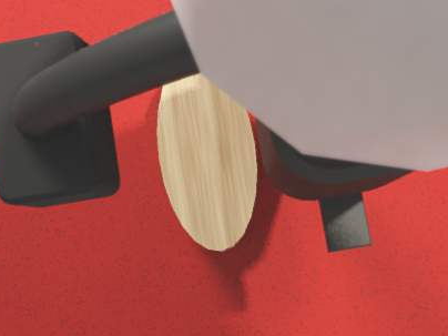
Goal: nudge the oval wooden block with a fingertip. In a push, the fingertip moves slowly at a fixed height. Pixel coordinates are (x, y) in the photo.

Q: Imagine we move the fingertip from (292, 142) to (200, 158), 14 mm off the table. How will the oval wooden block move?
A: It slides along with almost no turn.
